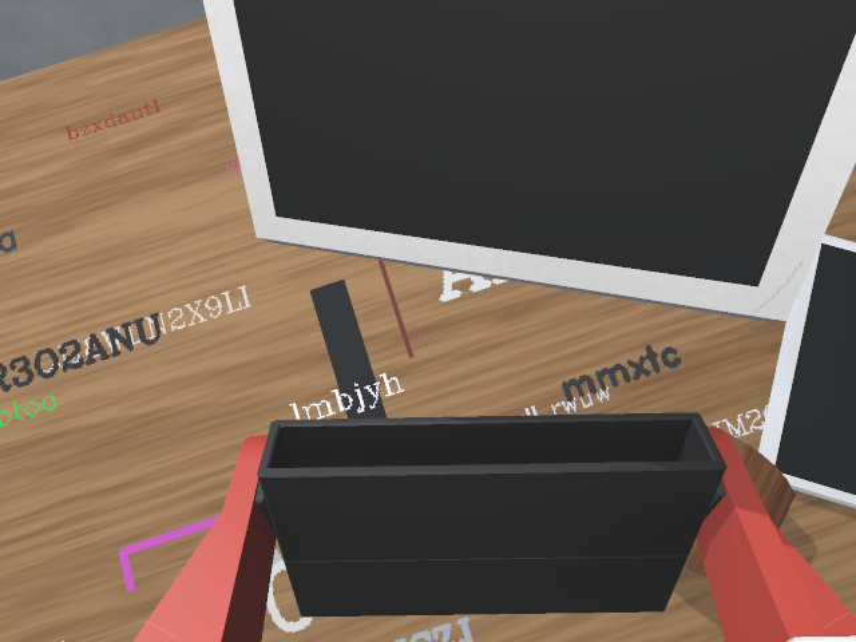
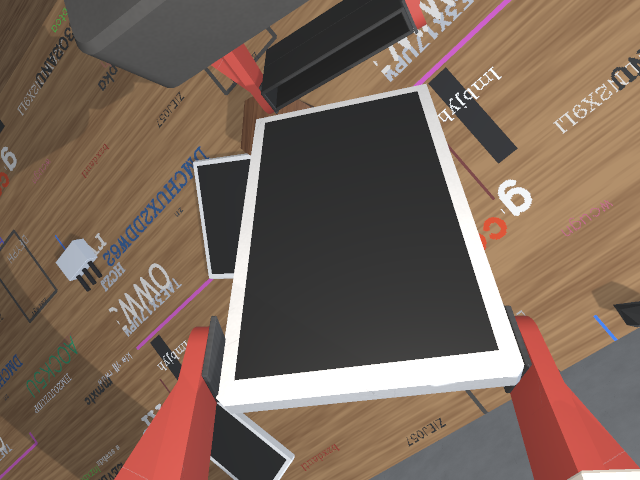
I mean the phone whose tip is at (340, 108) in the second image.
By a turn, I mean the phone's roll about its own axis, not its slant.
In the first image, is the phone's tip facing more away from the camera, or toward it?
away
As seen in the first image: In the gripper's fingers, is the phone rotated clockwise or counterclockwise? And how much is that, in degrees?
counterclockwise, 11°
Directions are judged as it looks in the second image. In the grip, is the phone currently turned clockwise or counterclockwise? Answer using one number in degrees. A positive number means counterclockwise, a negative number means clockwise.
11
